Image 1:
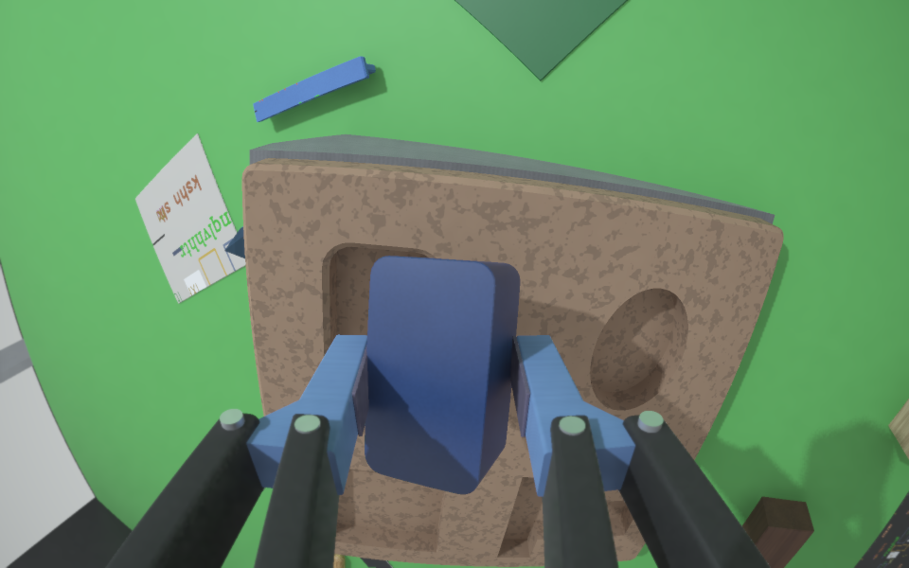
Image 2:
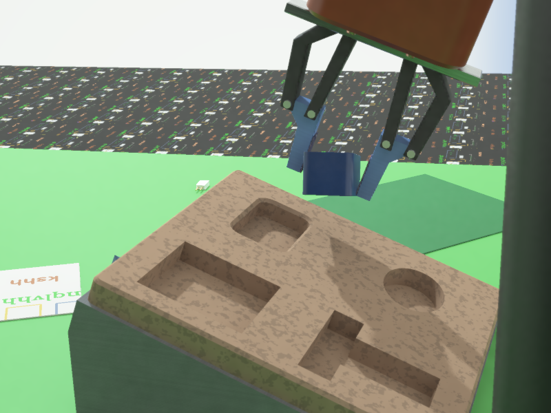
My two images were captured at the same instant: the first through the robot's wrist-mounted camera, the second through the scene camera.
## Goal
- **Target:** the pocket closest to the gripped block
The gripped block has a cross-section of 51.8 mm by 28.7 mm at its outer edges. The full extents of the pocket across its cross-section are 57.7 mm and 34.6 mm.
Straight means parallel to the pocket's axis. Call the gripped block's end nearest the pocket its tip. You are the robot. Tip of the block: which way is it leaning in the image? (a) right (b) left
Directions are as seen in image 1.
a

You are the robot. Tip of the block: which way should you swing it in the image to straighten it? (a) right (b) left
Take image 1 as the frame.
b

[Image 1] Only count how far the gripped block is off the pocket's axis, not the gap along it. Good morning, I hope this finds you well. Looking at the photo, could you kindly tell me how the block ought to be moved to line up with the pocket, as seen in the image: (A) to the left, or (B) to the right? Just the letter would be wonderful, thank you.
A

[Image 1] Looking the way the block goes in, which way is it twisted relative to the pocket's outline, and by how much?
Counterclockwise, 6°

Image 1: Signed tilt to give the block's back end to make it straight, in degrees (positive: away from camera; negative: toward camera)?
+18°

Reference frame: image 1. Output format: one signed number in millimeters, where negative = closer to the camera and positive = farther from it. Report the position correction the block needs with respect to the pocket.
12.3

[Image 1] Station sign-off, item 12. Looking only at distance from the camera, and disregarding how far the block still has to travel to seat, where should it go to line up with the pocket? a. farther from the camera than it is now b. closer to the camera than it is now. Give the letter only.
a

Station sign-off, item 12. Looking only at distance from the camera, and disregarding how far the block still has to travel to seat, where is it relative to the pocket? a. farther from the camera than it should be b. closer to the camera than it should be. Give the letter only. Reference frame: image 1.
b
